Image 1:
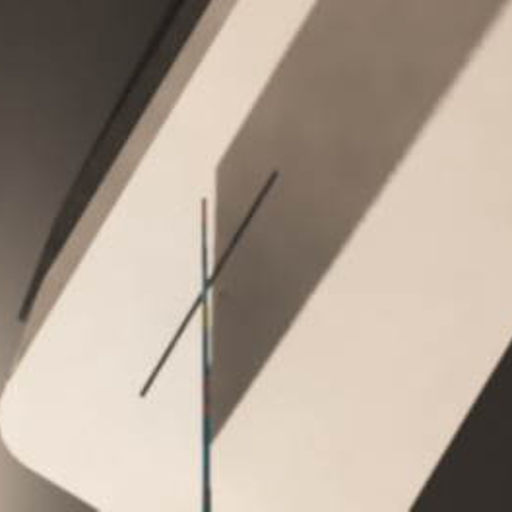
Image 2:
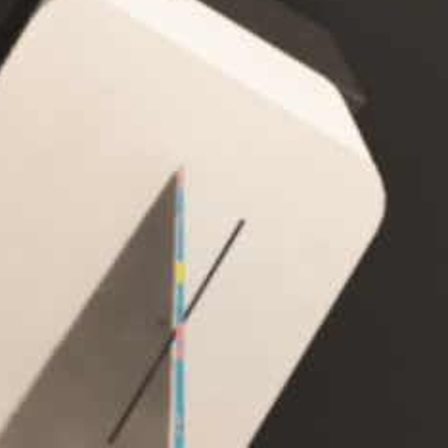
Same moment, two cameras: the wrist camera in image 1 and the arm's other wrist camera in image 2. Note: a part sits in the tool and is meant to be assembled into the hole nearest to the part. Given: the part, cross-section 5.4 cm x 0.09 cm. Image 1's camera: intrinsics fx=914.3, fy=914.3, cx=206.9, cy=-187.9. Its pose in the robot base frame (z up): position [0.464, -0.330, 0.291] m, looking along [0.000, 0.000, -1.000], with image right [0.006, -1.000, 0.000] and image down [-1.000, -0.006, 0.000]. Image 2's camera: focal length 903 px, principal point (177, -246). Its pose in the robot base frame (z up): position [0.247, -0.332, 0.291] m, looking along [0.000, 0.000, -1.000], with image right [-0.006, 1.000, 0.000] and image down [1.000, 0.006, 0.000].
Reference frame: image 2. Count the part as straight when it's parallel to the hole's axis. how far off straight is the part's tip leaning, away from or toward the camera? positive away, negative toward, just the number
+2°

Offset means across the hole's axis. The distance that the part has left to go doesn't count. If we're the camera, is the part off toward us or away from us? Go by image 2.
toward us

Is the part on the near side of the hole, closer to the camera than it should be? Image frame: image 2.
Yes

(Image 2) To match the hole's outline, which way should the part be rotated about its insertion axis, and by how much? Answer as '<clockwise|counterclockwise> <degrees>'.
clockwise 31

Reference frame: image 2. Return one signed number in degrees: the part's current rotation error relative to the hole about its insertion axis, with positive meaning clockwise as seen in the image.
-31
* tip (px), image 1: (204, 327)
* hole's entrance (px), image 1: (208, 283)
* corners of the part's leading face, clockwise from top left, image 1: (201, 204), (206, 204), (206, 450), (201, 450)
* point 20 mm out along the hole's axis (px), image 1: (209, 339)
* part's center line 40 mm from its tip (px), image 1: (205, 478)
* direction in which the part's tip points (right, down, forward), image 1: [-0.01, -0.04, 1.00]
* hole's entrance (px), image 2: (176, 331)
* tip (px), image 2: (181, 299)
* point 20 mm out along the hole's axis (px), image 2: (176, 400)
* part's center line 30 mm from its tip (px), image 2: (180, 397)
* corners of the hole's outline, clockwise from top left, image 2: (238, 222), (243, 225), (114, 440), (109, 437)
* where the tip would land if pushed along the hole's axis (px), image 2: (181, 293)
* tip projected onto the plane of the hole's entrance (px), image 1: (204, 322)

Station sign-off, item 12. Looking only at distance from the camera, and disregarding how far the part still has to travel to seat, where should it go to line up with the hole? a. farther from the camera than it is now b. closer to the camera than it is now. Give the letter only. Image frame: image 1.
b

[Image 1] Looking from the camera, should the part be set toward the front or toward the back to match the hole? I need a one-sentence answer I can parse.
It should be set toward the front.
